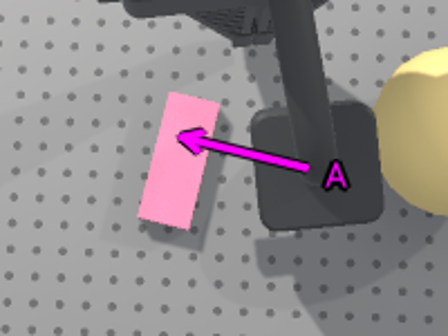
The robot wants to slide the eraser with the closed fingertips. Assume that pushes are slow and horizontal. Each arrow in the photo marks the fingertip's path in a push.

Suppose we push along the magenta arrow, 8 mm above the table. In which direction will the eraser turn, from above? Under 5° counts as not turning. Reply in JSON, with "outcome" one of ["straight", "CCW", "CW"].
{"outcome": "CCW"}
